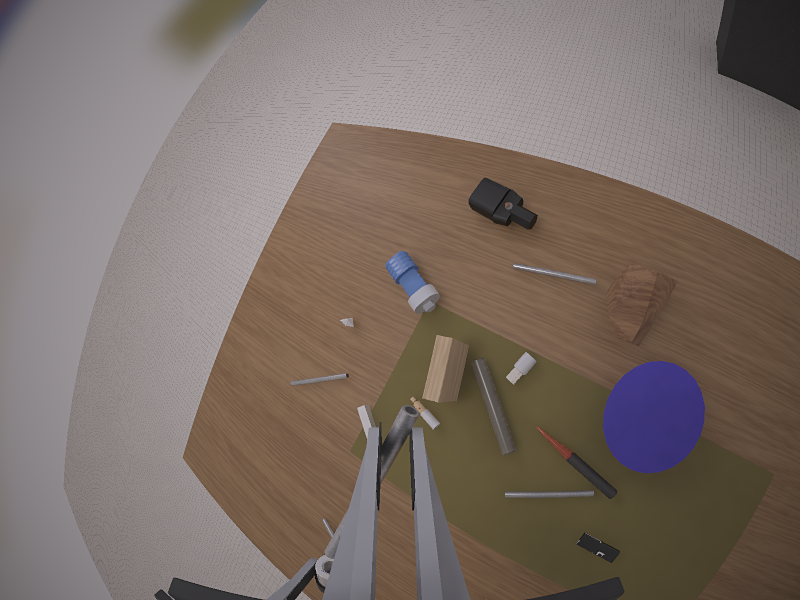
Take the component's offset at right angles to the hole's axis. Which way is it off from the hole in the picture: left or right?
Right

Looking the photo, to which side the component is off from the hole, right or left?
Right

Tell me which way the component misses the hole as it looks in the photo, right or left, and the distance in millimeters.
Right, 1.4 millimeters

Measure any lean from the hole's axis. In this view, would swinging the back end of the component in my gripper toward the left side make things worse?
No

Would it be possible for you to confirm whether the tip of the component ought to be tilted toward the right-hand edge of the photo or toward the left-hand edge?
It ought to be tilted toward the right-hand edge.

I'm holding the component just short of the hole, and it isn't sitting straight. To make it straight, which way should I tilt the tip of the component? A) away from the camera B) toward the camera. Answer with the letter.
A

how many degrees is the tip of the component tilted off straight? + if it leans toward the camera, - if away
+5.5°

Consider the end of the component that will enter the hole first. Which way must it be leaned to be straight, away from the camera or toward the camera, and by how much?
Away from the camera, 5.5°

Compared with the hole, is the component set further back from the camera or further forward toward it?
Further back

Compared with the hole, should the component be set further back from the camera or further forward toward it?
Further forward
